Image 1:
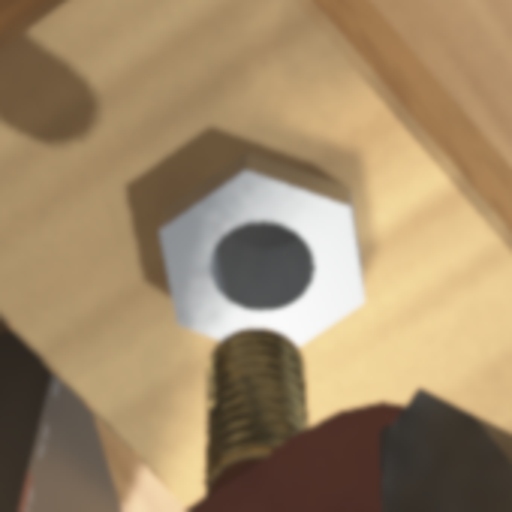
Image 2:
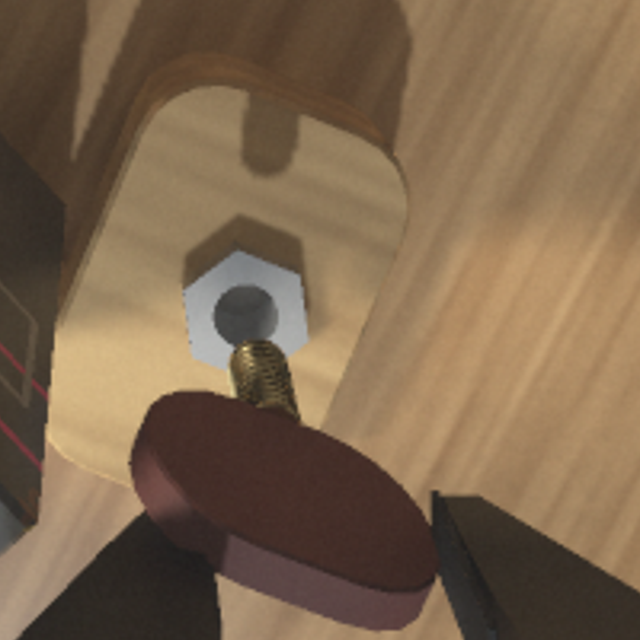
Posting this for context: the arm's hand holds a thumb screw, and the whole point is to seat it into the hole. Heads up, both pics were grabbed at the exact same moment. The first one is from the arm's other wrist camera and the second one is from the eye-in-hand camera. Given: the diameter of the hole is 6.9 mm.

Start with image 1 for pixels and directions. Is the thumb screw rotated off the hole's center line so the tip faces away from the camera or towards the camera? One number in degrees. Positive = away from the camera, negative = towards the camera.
-2

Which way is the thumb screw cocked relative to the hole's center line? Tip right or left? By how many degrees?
3° left

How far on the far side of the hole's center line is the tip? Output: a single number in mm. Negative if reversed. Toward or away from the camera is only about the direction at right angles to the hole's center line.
0.0
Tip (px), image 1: [256, 365]
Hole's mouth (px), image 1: [262, 266]
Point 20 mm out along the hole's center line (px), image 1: [248, 483]
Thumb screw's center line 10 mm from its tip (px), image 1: [258, 489]
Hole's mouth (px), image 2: [245, 316]
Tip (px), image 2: [257, 365]
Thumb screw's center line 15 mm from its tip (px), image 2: [277, 466]
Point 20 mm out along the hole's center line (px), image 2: [270, 423]
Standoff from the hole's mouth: 10.0 mm
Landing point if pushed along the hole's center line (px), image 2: [245, 316]
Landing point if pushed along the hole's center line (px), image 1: [262, 266]

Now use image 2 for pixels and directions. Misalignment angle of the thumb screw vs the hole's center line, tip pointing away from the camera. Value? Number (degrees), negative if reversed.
-4

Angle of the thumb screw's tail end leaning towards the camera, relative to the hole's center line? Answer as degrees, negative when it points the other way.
-4

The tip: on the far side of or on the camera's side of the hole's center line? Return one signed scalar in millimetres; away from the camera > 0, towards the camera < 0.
0.0
